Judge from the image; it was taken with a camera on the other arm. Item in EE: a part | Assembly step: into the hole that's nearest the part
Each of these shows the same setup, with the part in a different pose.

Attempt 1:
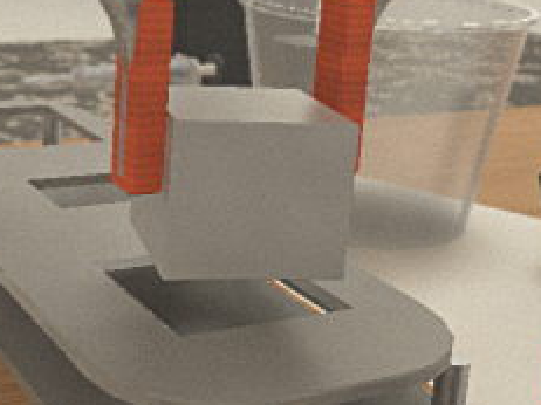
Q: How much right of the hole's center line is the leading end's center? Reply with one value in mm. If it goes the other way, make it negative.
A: 2

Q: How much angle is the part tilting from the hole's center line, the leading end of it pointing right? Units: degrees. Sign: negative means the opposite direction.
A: -1

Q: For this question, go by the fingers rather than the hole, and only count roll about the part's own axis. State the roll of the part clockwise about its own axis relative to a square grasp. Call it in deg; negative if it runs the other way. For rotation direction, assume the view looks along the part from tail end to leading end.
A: 16

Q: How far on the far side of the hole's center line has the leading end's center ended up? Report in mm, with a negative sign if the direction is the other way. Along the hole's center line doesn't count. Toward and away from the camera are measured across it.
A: -6
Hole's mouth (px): [217, 284]
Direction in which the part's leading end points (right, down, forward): [-0.07, 0.98, 0.19]

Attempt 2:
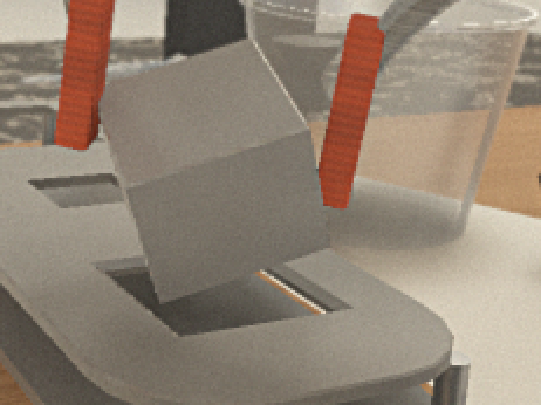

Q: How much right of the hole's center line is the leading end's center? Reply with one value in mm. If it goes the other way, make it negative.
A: 0

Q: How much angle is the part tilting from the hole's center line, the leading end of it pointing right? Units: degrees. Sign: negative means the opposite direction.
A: 13

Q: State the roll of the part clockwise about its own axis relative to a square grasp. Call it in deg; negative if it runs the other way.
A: -29

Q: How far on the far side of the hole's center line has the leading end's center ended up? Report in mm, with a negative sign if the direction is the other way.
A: 0
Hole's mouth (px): [217, 284]
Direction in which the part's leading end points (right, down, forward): [0.22, 0.80, 0.56]

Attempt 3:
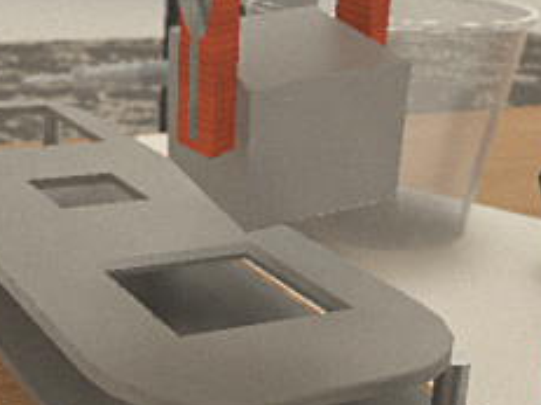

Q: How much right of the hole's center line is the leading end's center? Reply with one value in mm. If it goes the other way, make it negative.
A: 8

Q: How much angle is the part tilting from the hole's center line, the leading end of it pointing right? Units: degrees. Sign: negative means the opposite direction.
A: 1

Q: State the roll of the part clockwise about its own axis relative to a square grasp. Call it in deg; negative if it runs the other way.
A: 18

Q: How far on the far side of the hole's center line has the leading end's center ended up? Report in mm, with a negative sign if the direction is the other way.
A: 5
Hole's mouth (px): [217, 284]
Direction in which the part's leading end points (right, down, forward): [-0.01, 0.91, 0.42]

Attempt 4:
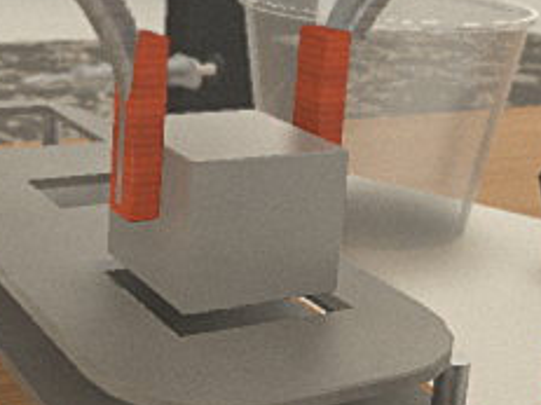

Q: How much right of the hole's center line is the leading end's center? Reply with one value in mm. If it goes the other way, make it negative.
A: 0

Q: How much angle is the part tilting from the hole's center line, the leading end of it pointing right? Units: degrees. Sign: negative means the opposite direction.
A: 0

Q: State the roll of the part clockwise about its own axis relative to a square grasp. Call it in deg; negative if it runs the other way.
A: 0

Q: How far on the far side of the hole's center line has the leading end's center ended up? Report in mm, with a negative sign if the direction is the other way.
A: 0
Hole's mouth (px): [217, 284]
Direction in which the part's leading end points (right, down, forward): [-0.05, 0.97, 0.22]

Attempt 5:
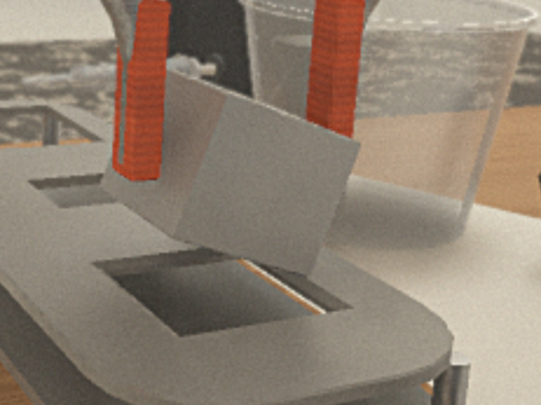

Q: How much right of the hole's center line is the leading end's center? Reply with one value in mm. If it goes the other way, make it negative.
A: -3

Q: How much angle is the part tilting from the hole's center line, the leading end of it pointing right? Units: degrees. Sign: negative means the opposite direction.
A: -17

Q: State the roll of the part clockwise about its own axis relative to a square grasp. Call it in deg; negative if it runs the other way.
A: 0

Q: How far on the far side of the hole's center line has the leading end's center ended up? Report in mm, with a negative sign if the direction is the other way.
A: 5
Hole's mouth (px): [217, 284]
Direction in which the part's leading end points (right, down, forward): [-0.36, 0.93, 0.05]

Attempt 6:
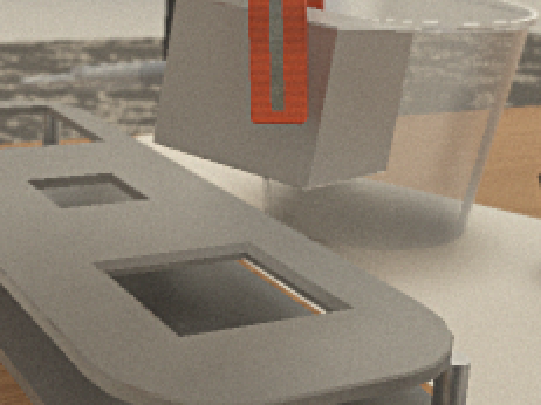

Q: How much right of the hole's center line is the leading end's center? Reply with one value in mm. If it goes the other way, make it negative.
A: 7

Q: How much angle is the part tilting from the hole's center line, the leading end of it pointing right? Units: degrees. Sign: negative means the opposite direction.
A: -6

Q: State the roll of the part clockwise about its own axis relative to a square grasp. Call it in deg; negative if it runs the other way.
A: 25

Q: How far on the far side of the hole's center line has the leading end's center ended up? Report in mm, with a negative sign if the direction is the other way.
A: -1
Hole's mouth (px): [217, 284]
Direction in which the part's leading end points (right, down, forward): [-0.16, 0.97, 0.17]
